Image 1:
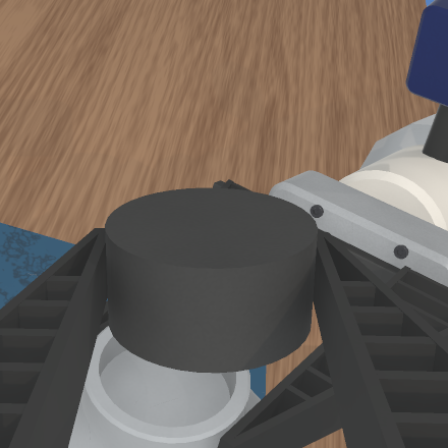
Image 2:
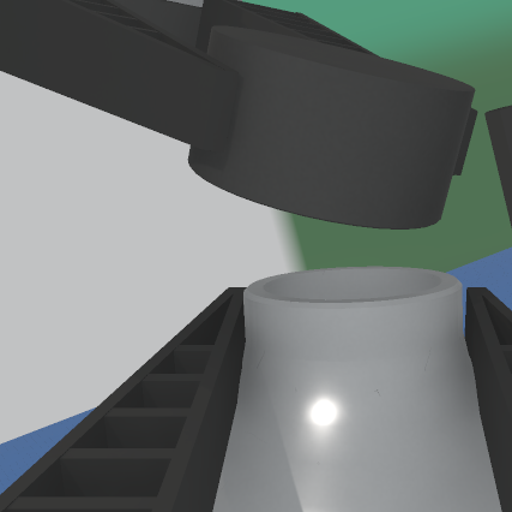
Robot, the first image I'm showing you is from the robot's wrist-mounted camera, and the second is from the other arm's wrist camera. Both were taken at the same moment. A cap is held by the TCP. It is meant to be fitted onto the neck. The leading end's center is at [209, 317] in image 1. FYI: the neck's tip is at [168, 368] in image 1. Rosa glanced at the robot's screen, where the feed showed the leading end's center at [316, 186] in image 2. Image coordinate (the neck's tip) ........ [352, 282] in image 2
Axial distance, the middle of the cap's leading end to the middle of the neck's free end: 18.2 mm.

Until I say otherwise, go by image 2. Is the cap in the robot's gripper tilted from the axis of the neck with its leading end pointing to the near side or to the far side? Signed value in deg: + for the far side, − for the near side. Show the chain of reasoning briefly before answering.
If it were straight, the cap would be seen about 87° from end-on
It's seen about 77° from end-on
Its tail end leans 87 - 77 = 10° to the near side, so its leading end points to the far side
Final answer: 10

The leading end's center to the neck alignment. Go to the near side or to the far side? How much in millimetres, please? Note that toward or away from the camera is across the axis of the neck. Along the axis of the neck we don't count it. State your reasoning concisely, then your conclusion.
Image 2: leading end at [316, 186], neck at [352, 282]
Image 1: leading end at [209, 317], neck at [168, 368]
Let g be the gap along the axis, d the offset away from image 2's camera, and s the offset to the right in image 2
s ≈ -5.9 mm
In image 2 it looks 17.2 mm out along the axis: 0.99 g + 0.17 d = 17.2
In image 1 it looks 12.8 mm out along the axis: 0.66 g - 0.65 d + 0.37 s = 12.8
Solving: g = 18.2 mm, d = -4.6 mm
Final answer: Far side, 4.6 mm

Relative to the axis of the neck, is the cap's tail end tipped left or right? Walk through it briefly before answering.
Leading end at [316, 186]
20 mm back along its center line: [341, 74]
If it were straight, that would be at [311, 71]
The difference has a component of 29.8 px right
At about 5.8 px/mm, that's 29.8 / 5.8 = 5.1 mm
Its tail end leans asin(5.1 / 20) = 15° that way, so its leading end points left
Final answer: Right
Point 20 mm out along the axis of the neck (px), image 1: [178, 309]
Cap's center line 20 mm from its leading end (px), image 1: [210, 235]
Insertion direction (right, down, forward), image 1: [-0.13, 0.80, 0.58]
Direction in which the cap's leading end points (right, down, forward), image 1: [-0.01, 0.94, 0.34]
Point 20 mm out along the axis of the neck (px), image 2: [348, 174]
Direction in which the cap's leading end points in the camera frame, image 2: [-0.23, 0.93, 0.28]
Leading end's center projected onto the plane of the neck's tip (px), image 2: [320, 288]
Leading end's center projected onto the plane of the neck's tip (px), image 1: [198, 370]

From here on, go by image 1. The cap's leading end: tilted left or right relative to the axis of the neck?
Right

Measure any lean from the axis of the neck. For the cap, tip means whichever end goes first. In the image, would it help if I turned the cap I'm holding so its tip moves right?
No
